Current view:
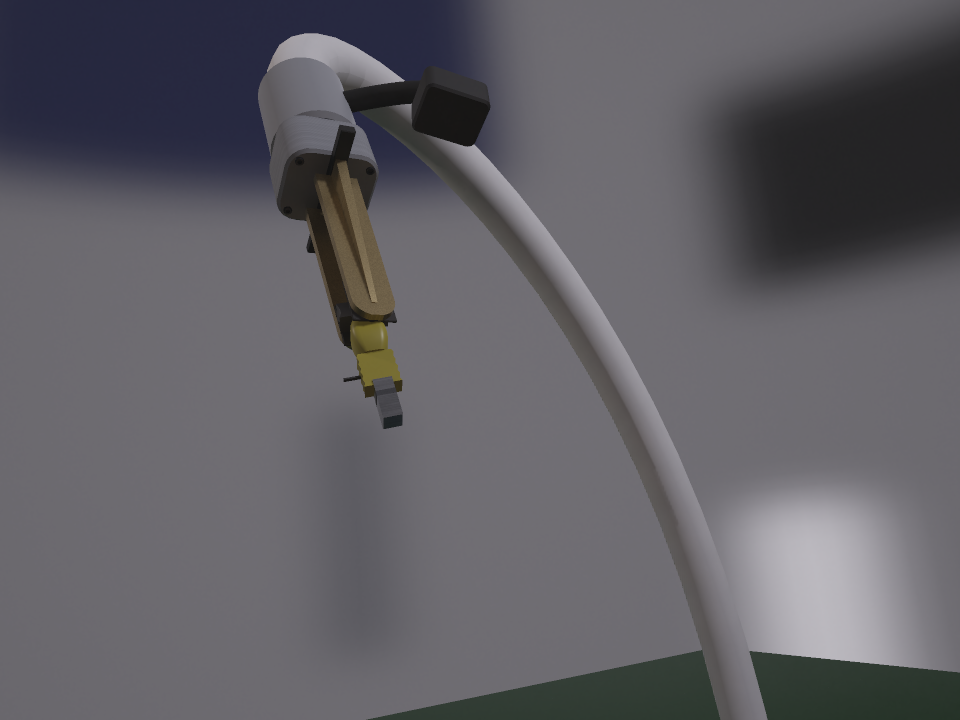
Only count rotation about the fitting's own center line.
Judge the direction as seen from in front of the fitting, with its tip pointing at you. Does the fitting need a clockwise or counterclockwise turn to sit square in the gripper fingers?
clockwise
